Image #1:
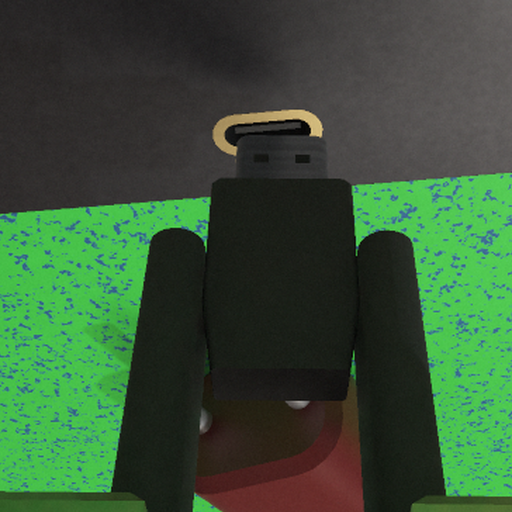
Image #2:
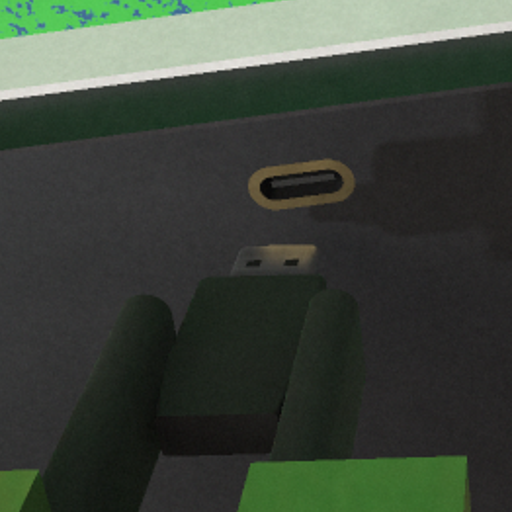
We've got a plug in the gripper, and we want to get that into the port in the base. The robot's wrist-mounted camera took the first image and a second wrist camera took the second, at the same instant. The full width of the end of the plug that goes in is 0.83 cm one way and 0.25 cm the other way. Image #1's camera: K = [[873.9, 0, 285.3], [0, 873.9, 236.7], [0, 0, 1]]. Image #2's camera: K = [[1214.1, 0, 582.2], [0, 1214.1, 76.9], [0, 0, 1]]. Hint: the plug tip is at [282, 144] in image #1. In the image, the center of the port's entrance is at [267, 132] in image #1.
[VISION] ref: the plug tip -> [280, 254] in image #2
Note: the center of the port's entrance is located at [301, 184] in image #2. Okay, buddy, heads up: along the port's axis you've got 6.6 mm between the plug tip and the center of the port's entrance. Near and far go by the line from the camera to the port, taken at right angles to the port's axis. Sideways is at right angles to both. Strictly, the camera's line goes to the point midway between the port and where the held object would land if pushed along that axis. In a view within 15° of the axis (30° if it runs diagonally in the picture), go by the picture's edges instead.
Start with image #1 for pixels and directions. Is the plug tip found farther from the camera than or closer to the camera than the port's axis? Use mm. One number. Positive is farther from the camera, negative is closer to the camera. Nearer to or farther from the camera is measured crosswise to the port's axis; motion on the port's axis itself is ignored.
-4.0
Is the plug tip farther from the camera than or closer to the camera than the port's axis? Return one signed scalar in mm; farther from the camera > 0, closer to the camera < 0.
-4.0
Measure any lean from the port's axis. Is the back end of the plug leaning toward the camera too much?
No
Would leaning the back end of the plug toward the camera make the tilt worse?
No
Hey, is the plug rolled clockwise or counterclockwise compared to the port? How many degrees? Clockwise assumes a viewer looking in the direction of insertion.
clockwise, 7.2°
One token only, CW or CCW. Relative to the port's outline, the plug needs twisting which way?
CCW
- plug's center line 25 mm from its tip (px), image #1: [280, 374]
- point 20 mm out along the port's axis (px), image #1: [262, 282]
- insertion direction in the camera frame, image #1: [0.01, -0.72, 0.70]
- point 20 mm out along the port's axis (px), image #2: [264, 307]
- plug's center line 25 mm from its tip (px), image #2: [222, 427]
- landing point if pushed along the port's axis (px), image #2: [291, 217]
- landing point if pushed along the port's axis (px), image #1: [282, 100]
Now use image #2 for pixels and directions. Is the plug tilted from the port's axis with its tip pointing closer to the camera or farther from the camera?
farther
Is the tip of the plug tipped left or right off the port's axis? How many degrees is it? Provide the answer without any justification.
right, 0.9°
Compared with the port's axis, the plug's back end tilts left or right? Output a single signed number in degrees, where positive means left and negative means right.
0.9
